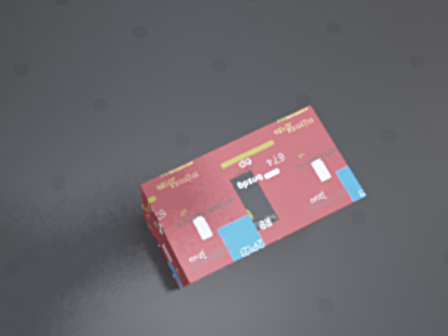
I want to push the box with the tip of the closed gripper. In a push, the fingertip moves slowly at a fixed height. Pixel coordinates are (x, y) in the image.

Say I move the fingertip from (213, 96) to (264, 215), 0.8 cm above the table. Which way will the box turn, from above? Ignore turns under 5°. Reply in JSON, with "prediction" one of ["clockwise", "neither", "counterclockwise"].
{"prediction": "clockwise"}
